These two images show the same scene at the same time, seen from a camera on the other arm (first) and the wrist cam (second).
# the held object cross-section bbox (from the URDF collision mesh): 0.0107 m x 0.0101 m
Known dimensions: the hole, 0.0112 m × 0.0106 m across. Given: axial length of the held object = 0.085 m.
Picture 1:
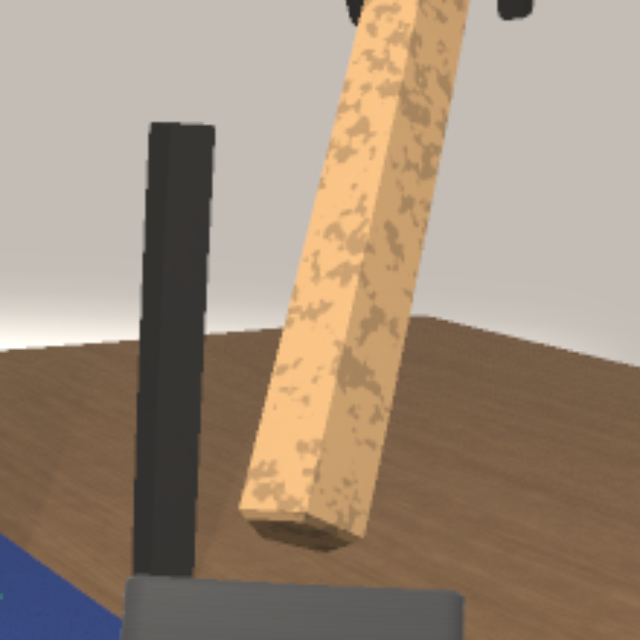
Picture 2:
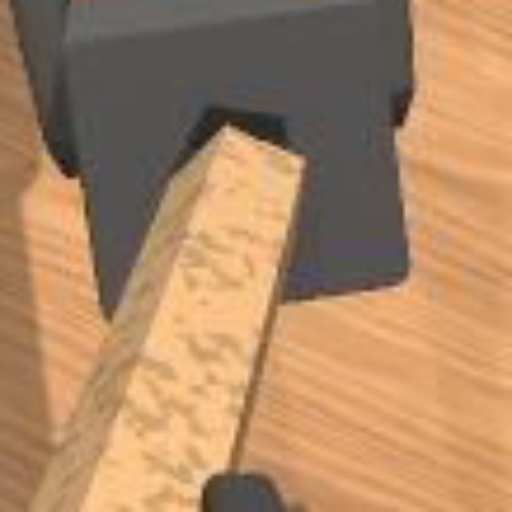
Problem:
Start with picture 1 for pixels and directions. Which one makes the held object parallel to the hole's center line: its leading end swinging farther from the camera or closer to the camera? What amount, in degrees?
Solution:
Farther, 3 degrees

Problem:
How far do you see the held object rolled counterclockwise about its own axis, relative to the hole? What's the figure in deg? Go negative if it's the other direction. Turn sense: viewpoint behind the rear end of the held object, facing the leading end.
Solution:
-14

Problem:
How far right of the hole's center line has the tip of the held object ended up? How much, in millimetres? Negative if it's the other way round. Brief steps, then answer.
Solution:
Leading end at [297, 535], hole at [294, 606]
Gap along the axis ≈ 6.1 mm
Pushed straight in, it lands at [294, 606]
Its miss has a component of 0.0 px left
Scale that way ≈ 12.05 px/mm
Offset = 0.0 / 12.05 = 0.0 mm
Answer: 0.0

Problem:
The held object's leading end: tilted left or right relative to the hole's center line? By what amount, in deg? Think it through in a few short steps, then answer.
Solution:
Leading end at [297, 535]
50 mm back along its center line: [404, 58]
If it were straight, that would be at [321, 33]
The difference has a component of 84.2 px right
At about 9.94 px/mm, that's 84.2 / 9.94 = 8.5 mm
Its rear end leans asin(8.5 / 50) = 10° that way, so its leading end points left
Answer: Left, 10 degrees

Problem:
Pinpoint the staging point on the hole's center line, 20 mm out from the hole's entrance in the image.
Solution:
[305, 379]

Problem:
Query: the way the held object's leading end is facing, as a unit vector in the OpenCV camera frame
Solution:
[-0.22, 0.86, -0.46]

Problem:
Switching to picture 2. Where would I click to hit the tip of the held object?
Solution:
[242, 188]

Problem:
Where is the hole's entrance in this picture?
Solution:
[238, 167]

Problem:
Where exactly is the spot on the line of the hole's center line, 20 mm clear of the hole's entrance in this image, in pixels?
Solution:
[251, 243]

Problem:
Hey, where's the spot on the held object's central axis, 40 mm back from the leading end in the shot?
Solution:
[166, 423]

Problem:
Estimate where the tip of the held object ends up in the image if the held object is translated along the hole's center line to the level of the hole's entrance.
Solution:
[238, 167]
